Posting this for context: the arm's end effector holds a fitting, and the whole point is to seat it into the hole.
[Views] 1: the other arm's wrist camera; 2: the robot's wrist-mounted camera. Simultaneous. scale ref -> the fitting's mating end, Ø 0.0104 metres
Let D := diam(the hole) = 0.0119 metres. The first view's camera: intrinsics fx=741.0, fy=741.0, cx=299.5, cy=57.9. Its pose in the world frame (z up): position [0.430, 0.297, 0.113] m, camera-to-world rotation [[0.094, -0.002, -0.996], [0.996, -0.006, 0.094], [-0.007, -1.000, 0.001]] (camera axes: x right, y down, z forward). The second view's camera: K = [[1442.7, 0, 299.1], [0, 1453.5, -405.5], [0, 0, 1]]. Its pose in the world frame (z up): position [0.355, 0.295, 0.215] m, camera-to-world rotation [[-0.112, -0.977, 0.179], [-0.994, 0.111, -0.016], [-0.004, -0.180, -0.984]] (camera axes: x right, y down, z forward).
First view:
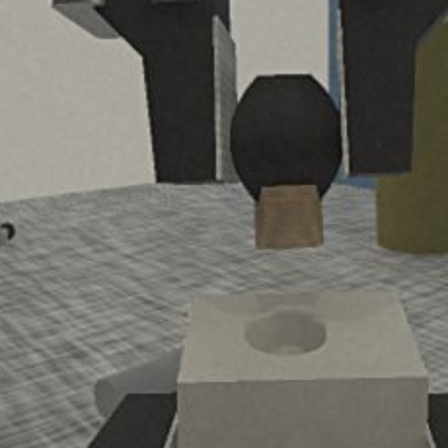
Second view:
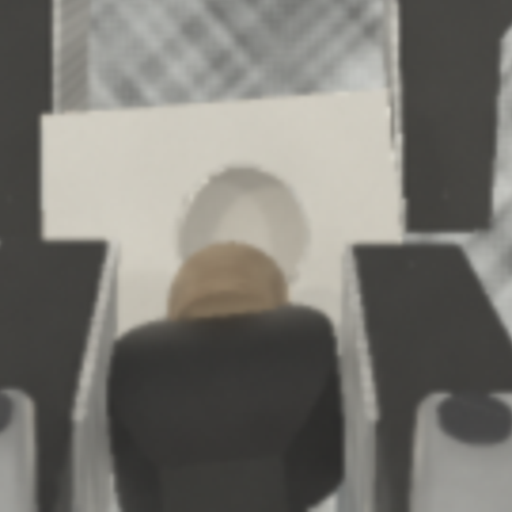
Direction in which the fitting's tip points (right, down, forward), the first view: [0.04, 0.98, -0.19]
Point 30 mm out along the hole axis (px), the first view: (288, 134)
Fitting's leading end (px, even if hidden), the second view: (229, 300)
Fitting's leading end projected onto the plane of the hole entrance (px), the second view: (237, 287)
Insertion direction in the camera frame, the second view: [0.02, 0.35, 0.94]
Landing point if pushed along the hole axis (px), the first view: (289, 316)
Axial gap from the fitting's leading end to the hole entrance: 11.3 mm
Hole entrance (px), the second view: (241, 236)
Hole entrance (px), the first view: (286, 331)
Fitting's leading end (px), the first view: (289, 246)
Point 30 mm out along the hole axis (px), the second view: (216, 263)
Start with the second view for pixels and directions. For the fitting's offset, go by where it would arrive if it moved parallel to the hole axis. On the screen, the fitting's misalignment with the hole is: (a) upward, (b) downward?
(b) downward
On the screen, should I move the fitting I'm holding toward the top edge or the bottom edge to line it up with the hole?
top
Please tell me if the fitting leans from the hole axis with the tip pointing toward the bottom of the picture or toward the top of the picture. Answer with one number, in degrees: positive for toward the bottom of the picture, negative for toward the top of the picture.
-20.7
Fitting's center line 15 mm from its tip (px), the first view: (285, 146)
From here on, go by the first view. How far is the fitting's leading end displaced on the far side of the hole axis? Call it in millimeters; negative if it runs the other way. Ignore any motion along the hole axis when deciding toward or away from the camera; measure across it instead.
+4.2
